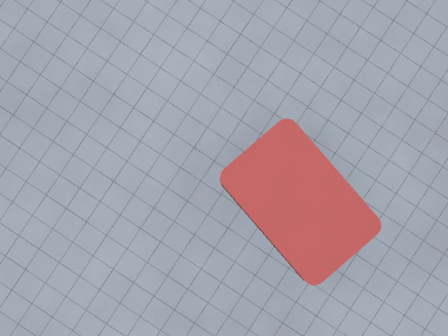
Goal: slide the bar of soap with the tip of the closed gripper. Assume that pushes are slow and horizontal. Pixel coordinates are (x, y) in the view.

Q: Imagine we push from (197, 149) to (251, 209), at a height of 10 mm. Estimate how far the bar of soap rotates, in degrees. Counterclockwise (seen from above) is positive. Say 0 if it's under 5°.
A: 20
